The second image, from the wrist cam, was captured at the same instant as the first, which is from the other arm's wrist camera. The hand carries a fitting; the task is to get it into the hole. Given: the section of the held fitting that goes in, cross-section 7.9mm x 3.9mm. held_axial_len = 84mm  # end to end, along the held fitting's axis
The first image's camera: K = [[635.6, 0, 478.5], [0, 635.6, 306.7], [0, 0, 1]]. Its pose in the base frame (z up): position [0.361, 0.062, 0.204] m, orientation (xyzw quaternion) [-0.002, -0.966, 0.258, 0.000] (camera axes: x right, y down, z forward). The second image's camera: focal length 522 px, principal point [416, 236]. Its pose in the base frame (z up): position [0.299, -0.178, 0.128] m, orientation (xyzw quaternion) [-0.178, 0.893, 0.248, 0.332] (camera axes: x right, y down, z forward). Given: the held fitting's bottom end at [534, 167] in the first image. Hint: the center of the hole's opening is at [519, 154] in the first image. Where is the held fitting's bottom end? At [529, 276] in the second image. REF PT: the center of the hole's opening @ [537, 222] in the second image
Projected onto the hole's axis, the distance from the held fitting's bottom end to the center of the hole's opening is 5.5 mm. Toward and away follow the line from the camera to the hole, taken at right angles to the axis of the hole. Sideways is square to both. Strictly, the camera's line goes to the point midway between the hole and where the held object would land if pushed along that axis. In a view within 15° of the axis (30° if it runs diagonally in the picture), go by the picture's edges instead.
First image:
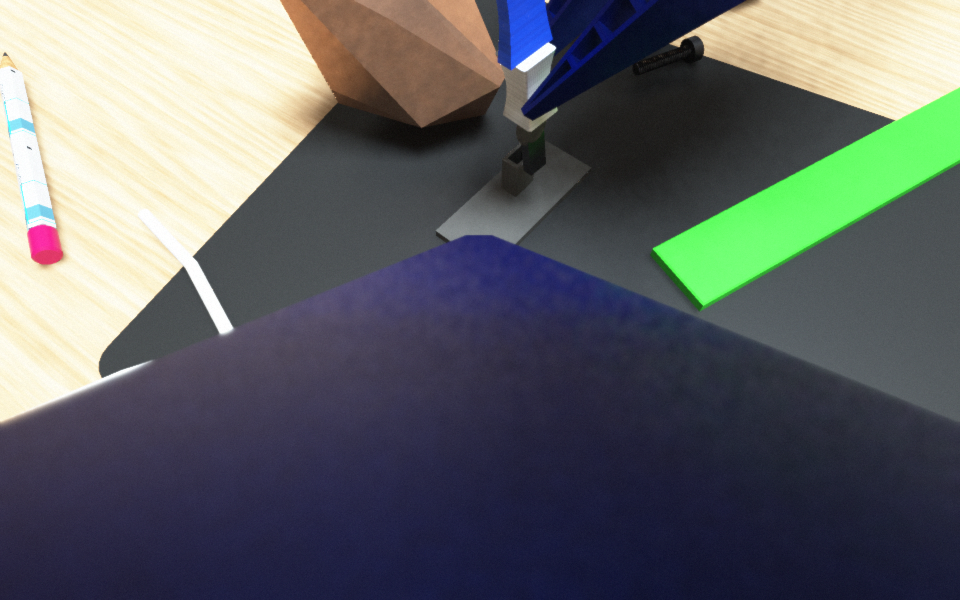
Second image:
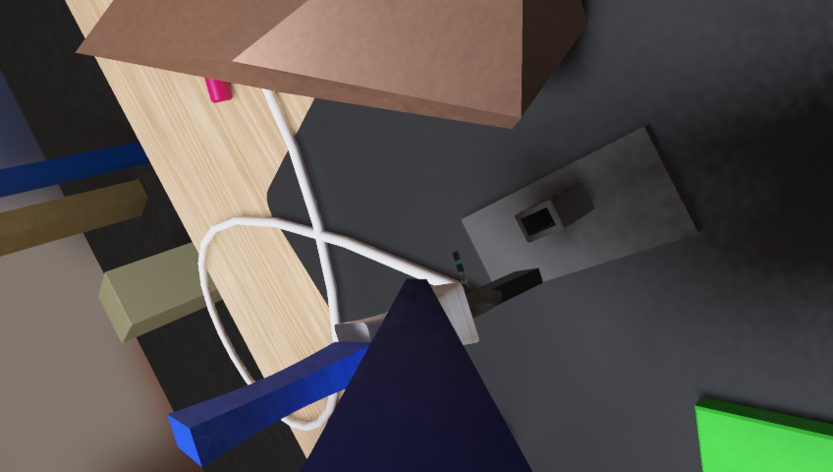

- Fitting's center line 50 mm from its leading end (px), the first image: [525, 54]
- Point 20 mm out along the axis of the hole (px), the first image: [522, 115]
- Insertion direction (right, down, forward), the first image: [0.00, 0.50, 0.87]
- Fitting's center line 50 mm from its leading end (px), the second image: [365, 353]
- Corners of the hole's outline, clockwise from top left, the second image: [520, 219], [547, 207], [556, 225], [528, 236]
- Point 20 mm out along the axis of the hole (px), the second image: [490, 249]
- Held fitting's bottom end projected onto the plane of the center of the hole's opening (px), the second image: [541, 268]
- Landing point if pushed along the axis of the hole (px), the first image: [533, 177]
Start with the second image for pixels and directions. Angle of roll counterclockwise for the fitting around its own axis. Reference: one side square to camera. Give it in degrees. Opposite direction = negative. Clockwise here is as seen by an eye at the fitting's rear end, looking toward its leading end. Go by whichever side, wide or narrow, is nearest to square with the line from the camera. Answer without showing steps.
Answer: -13
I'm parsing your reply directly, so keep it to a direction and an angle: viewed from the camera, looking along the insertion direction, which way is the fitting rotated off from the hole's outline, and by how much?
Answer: clockwise 7°
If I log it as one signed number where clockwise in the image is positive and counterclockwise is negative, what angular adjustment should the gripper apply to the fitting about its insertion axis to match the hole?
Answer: -7°
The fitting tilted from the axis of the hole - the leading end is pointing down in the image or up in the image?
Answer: Down
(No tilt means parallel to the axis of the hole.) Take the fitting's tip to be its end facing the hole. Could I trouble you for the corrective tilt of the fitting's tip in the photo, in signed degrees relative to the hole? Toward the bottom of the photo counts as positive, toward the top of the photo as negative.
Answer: -7°
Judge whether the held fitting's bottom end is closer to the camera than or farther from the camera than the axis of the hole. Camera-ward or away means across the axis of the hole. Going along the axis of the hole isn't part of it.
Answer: Farther
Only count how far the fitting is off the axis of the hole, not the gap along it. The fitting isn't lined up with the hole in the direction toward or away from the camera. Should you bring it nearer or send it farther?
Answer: Nearer
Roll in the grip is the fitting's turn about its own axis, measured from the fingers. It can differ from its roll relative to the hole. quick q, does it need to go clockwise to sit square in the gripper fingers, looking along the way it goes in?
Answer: yes
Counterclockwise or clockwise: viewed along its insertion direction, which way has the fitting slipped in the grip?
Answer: It has slipped counterclockwise in the grip.
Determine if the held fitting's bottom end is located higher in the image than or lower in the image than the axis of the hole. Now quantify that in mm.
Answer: Lower, 10.3 mm
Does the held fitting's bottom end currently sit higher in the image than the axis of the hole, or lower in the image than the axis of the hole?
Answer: Lower
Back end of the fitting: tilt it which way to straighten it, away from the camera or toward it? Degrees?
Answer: Toward the camera, 4°
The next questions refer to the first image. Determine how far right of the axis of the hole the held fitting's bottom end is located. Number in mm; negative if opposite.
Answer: 6.3
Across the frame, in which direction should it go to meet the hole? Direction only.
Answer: left
